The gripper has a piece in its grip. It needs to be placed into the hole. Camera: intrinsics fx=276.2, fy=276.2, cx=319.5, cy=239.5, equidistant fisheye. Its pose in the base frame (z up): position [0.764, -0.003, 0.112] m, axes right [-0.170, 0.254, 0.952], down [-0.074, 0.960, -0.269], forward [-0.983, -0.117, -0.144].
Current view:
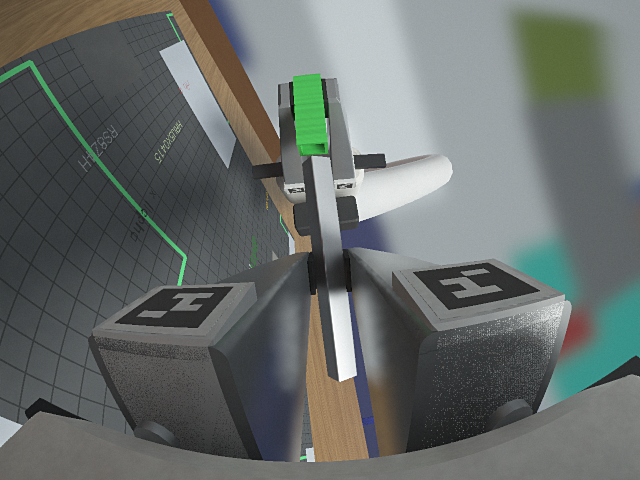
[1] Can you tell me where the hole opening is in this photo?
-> (313, 149)
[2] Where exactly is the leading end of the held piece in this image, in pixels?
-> (315, 160)
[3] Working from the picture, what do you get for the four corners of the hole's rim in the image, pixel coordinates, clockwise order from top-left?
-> (300, 145), (324, 143), (325, 152), (302, 154)
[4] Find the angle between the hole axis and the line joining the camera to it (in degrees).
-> 66 degrees
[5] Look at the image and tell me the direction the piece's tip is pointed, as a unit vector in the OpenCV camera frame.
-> [-0.12, -0.99, 0.10]
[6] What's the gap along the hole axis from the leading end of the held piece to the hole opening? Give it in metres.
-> 0.0053 m
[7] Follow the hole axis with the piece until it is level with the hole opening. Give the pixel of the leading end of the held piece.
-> (314, 150)
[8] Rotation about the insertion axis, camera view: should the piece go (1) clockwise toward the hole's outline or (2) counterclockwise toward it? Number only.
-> 2
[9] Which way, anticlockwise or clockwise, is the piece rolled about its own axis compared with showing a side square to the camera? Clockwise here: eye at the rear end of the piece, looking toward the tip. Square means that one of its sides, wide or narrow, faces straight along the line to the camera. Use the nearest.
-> clockwise
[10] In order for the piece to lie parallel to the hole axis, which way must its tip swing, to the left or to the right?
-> right
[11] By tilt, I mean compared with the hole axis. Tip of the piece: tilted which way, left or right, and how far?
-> 2° to the left
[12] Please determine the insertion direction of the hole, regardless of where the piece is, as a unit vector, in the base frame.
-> [0.00, -0.98, 0.18]
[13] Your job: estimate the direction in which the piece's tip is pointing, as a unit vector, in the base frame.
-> [0.00, -0.99, 0.14]
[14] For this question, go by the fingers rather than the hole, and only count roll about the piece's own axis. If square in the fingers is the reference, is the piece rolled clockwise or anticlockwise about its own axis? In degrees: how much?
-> clockwise, 32 degrees
